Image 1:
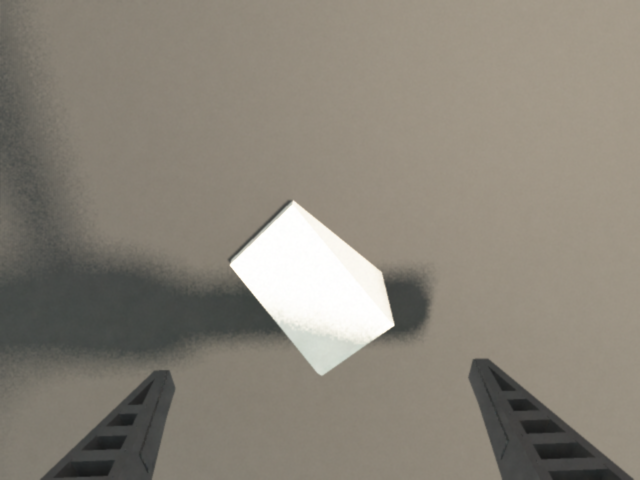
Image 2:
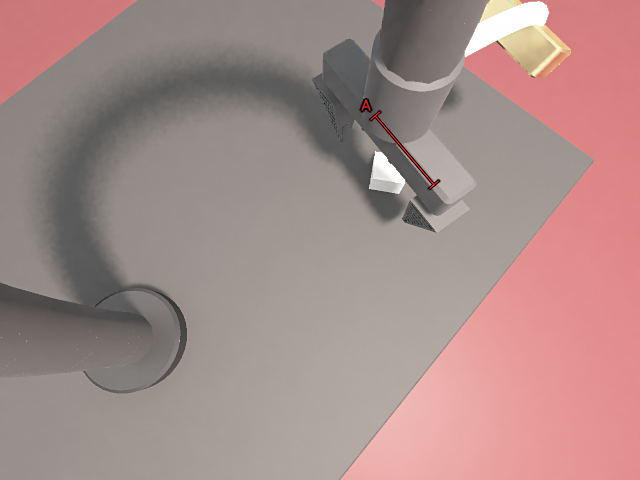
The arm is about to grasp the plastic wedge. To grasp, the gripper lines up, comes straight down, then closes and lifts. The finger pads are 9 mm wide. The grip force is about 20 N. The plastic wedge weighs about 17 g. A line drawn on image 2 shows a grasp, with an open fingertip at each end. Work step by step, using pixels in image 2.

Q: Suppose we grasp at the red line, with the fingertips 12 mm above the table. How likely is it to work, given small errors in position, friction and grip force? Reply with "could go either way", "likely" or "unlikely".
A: Open fingertips: [375, 115] and [434, 184]
Way in: clear.
Between the pads: nothing. They close 5 mm short of it.
Answer: unlikely
